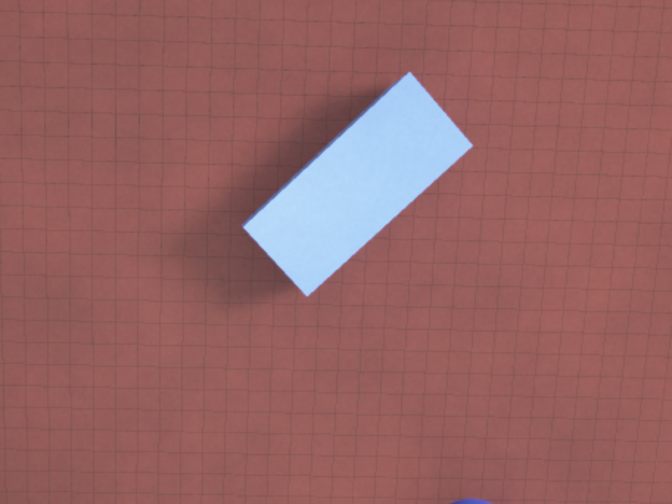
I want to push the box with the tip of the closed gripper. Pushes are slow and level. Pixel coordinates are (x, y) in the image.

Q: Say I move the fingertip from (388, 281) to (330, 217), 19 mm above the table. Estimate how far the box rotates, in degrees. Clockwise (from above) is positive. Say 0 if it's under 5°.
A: 26
